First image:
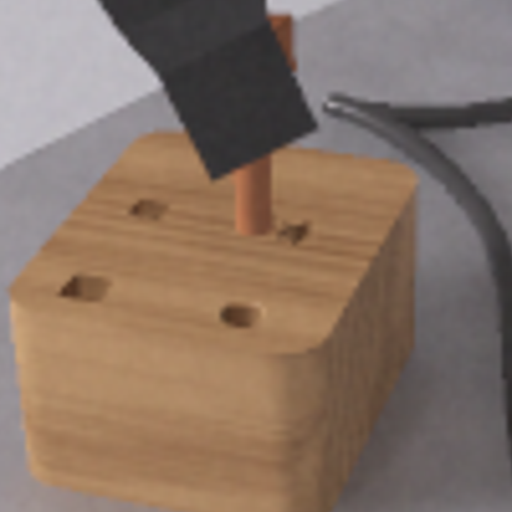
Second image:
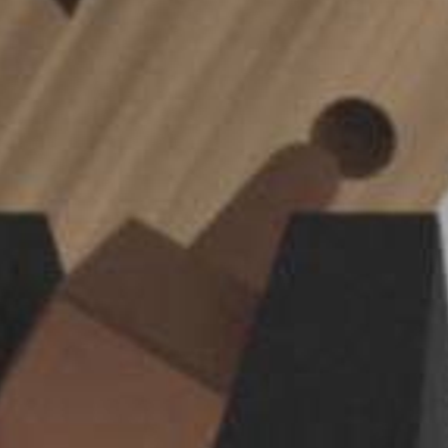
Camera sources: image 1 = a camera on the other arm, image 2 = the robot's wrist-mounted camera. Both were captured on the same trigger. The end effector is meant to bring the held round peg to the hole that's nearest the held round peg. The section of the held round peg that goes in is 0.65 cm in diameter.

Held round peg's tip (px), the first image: (254, 228)
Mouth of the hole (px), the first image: (242, 314)
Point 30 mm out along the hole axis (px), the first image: (237, 166)
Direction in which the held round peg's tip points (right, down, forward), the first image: [-0.04, 0.88, 0.47]
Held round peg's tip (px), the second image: (302, 179)
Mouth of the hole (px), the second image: (352, 138)
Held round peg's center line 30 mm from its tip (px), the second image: (154, 355)
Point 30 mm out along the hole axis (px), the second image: (258, 276)
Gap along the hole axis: 17.4 mm
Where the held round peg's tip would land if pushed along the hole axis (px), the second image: (351, 110)
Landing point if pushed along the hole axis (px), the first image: (257, 312)

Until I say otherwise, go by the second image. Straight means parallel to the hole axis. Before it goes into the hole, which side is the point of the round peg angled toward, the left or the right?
It's angled toward the right.

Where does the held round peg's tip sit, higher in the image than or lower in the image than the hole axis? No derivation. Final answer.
Higher

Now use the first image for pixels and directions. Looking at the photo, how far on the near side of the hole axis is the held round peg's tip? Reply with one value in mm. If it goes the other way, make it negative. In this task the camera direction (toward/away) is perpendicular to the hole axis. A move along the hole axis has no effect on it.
-0.5
